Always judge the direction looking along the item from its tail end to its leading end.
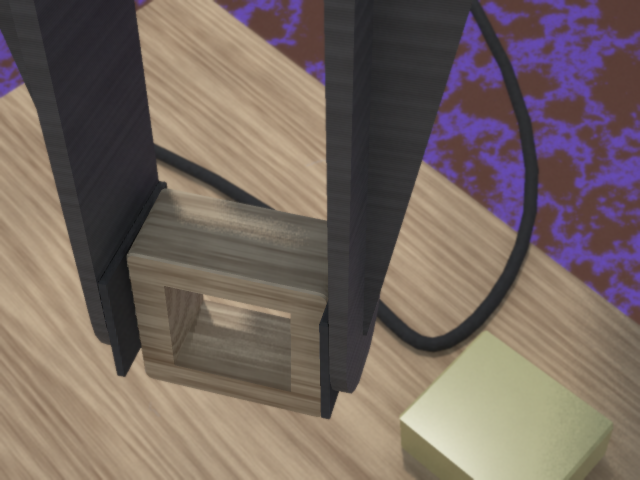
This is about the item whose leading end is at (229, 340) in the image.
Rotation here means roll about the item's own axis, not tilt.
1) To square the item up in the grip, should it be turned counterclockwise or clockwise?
clockwise
